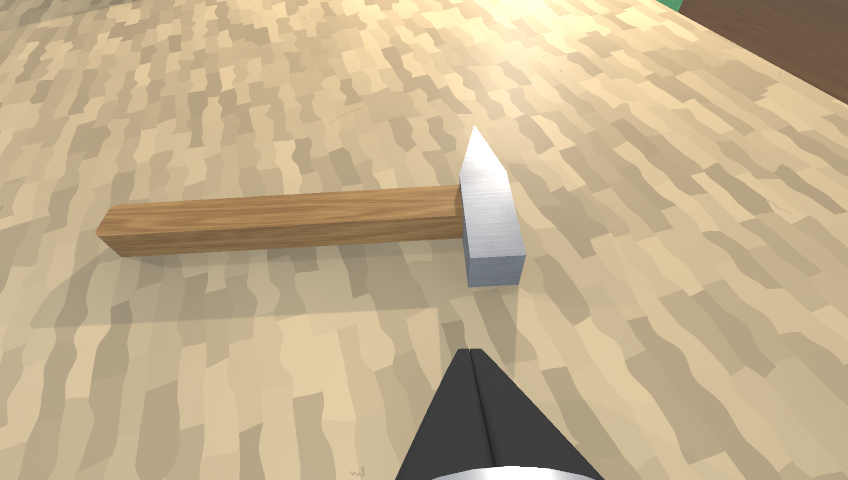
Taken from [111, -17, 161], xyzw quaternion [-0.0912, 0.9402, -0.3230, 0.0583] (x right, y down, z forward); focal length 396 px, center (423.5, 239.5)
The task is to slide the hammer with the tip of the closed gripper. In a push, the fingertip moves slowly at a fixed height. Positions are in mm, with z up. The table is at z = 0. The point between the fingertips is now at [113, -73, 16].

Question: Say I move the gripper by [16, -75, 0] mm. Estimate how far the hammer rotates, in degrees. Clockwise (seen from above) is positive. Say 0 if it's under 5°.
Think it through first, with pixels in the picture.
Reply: The push goes from [469, 363] to [458, 211].
In the picture, it goes mostly up.
The center of mass is at [461, 212]. Projected to the push's height, it's at [461, 206].
The push's line passes through the center of mass.
Pushing up, through the center of mass, slides it with almost no turn.
Answer: 0
